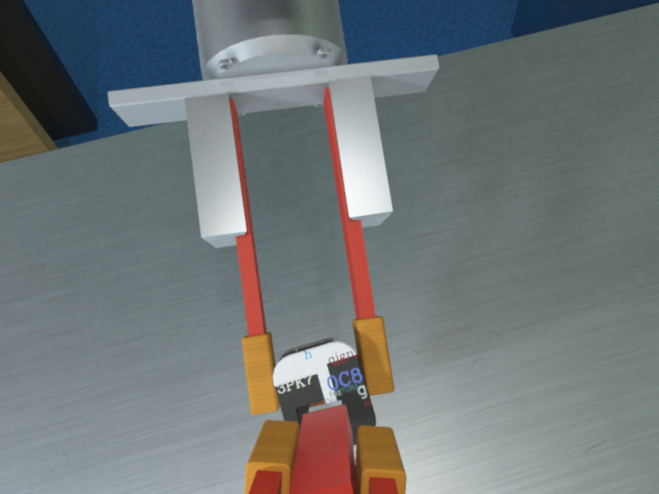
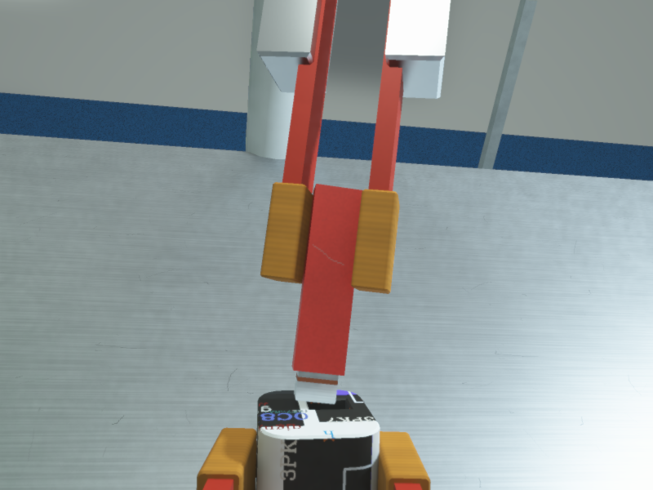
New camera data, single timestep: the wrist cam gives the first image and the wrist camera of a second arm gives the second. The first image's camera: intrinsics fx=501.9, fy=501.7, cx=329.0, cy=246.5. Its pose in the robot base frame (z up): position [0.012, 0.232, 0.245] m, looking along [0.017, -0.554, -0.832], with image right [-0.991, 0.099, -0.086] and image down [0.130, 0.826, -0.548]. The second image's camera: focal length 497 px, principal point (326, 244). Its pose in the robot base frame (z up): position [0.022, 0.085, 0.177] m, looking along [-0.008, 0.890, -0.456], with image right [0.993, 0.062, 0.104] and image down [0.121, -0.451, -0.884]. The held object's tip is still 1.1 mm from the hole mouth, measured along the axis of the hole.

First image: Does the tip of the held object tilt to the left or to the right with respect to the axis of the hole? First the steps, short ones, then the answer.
Tip at (327, 414)
50 mm back along its center line: (324, 491)
If it were straight, that would be at (339, 456)
The difference has a component of 14.2 px to the left
At about 4.38 px/mm, that's 14.2 / 4.38 = 3.2 mm
Its tail end leans asin(3.2 / 50) = 4° that way, so its tip points to the right
Answer: right
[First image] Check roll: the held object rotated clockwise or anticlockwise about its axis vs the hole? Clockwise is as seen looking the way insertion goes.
clockwise
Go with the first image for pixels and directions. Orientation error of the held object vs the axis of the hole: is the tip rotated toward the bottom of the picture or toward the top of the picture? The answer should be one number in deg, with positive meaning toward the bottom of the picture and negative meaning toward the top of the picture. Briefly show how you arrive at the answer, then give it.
Tip at (327, 414)
50 mm back along its center line: (324, 491)
If it were straight, that would be at (339, 456)
The difference has a component of 35.3 px toward the bottom of the picture
At about 4.61 px/mm, that's 35.3 / 4.61 = 7.7 mm
Its tail end leans asin(7.7 / 50) = 9° that way, so its tip points toward the top of the picture
Answer: -9
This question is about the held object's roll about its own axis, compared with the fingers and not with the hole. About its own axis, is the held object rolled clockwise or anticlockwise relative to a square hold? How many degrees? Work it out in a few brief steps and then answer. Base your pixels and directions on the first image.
Across its tip, its midline runs from (312, 418) to (343, 411)
Square in the fingers, that would run from (312, 413) to (343, 415)
So it's rolled about 16° anticlockwise
Answer: 16 degrees anticlockwise
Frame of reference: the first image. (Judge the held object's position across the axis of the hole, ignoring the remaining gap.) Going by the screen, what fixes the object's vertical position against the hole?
Bring it lower
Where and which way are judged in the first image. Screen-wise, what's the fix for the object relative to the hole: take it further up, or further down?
Take it further down on the screen.
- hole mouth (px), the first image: (316, 416)
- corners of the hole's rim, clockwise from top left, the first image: (296, 409), (329, 399), (336, 423), (303, 433)
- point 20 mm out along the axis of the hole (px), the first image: (318, 429)
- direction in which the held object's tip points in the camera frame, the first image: [0.01, -0.01, 1.00]
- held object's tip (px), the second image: (314, 399)
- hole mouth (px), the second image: (328, 403)
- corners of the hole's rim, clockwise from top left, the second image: (306, 399), (345, 398), (351, 408), (309, 409)
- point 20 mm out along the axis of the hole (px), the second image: (330, 330)
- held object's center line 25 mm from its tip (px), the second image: (324, 307)
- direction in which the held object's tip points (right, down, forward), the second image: [-0.12, 0.99, -0.13]
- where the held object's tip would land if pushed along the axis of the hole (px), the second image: (313, 403)
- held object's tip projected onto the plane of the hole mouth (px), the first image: (327, 414)
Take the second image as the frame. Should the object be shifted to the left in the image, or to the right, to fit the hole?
It should be shifted to the right.
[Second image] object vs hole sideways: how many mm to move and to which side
3.8 mm, right
